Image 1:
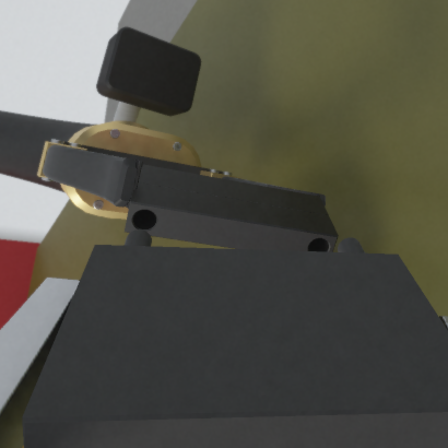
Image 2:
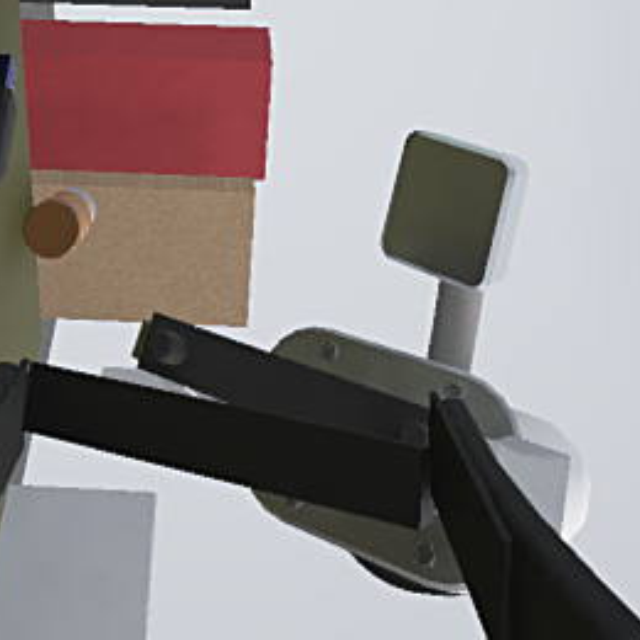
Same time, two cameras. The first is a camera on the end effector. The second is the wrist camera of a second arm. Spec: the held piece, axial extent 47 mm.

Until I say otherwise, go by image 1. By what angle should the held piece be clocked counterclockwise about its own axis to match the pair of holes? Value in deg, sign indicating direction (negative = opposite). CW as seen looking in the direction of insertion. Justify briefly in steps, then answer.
Across its leading end, its midline runs from (127, 238) to (358, 246)
Matched to the pair of holes, that would run from (128, 224) to (355, 259)
So it's rolled about 8° counterclockwise
Answer: -8

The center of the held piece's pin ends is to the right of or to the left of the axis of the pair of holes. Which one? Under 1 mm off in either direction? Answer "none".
right

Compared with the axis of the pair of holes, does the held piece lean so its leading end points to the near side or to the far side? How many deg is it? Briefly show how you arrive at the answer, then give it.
Leading end at (247, 242)
30 mm back along its center line: (261, 345)
If it were straight, that would be at (261, 344)
The difference has a component of 0.9 px to the far side
At about 4.82 px/mm, that's 0.9 / 4.82 = 0.2 mm
Its back end leans asin(0.2 / 30) = 0° that way
Answer: 0 deg

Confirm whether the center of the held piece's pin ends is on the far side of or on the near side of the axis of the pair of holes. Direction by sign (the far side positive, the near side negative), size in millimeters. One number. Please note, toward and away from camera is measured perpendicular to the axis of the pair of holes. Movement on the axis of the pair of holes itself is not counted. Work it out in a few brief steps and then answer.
Image 1: leading end at (247, 242), pair of holes at (235, 234)
Image 2: leading end at (277, 387), pair of holes at (247, 441)
Let g be the gap along the axis, d the offset away from image 1's camera, and s the offset to the right in image 1
s ≈ 2.8 mm
In image 1 it looks 2.1 mm out along the axis: 0.53 g + 0.85 d - 0.02 s = 2.1
In image 2 it looks -8.6 mm across the axis (down is positive): 0.9 d - 0.43 s = -8.6
Solving: g = 17.2 mm, d = -8.2 mm
Answer: -8.2

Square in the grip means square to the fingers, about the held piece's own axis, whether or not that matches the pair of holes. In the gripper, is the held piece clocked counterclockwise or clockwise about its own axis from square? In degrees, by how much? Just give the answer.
0 deg

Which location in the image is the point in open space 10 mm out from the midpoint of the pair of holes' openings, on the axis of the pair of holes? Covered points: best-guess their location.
(237, 256)

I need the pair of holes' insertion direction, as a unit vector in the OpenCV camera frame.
[-0.13, -0.31, 0.94]

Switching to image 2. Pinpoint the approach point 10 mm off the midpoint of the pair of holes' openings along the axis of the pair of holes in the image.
(261, 442)

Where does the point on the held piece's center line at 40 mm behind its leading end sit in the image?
(316, 402)

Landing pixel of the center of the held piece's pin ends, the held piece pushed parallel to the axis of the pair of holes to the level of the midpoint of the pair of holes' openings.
(255, 380)

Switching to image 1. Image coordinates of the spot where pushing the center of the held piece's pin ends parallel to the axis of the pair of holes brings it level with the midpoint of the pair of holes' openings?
(242, 206)

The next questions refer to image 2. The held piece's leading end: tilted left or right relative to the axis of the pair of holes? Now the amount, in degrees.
0 deg

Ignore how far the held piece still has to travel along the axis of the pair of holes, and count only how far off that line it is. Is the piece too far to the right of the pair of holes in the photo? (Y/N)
Y

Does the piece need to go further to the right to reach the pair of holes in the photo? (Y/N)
N
